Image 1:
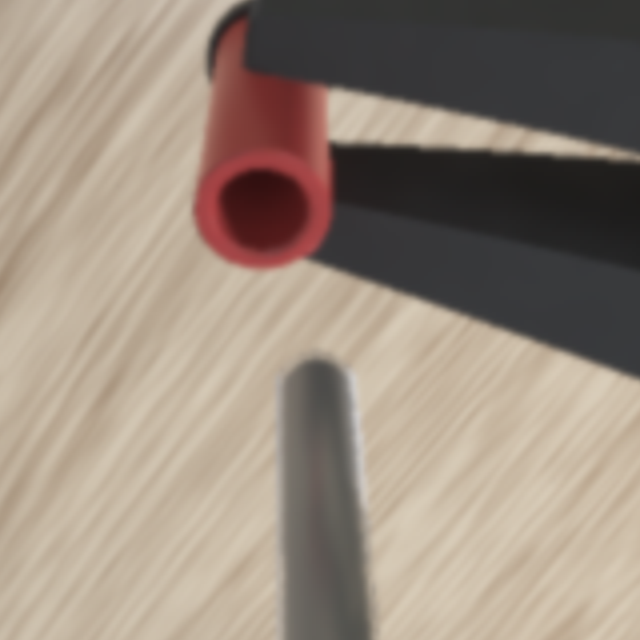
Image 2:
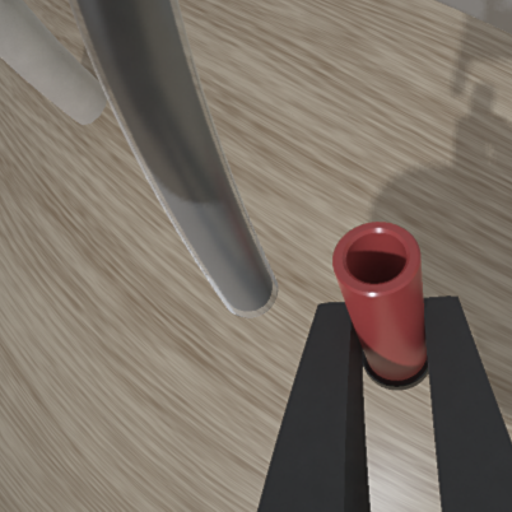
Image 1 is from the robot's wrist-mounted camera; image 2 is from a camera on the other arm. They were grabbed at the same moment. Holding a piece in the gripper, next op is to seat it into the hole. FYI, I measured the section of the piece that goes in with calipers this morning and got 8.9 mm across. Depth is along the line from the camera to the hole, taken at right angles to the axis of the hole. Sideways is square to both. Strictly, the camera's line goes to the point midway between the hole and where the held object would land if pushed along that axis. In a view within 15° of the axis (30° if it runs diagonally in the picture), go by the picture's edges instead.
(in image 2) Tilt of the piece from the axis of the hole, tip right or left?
left
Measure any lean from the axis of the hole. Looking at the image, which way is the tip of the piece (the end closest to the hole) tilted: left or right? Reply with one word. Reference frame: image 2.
left
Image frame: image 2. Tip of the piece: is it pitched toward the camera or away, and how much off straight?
Away, 1.7°
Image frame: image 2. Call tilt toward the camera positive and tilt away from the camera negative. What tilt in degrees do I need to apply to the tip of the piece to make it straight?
+1.7°
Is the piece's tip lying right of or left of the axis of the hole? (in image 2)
left
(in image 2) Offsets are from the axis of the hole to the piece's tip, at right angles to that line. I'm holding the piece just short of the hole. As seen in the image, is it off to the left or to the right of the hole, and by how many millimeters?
To the left, 20 mm
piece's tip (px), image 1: (315, 381)
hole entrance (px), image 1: (261, 212)
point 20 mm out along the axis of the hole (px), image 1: (254, 311)
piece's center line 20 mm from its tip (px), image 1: (320, 486)
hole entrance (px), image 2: (375, 255)
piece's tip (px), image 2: (251, 293)
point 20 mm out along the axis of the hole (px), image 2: (359, 168)
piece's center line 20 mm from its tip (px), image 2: (207, 211)
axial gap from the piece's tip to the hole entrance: 3 mm
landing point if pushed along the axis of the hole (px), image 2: (257, 302)
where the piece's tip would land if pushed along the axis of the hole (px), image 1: (315, 368)
